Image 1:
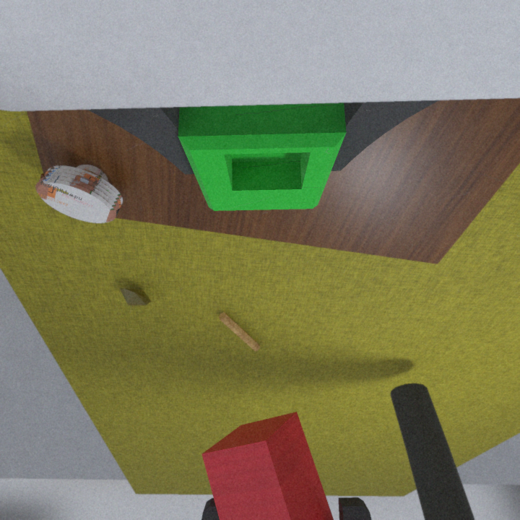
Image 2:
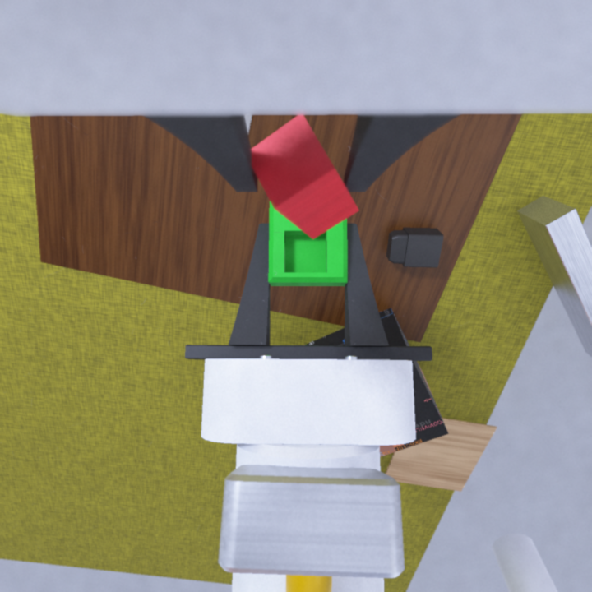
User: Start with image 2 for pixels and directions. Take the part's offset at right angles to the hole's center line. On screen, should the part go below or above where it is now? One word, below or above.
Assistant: below
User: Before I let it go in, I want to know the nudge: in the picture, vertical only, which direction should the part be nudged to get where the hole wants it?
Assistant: Down
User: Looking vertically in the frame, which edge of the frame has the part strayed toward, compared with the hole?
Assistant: The top edge
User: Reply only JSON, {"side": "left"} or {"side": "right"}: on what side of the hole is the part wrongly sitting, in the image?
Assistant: {"side": "right"}
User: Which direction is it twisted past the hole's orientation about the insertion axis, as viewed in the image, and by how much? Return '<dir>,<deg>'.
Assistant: counterclockwise,28.2
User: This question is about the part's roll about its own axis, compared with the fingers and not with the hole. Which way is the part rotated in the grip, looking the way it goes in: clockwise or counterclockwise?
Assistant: counterclockwise
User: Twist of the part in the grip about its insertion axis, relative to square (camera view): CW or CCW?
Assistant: CCW
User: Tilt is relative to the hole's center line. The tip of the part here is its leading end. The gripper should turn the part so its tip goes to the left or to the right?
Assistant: So the tip goes to the left.
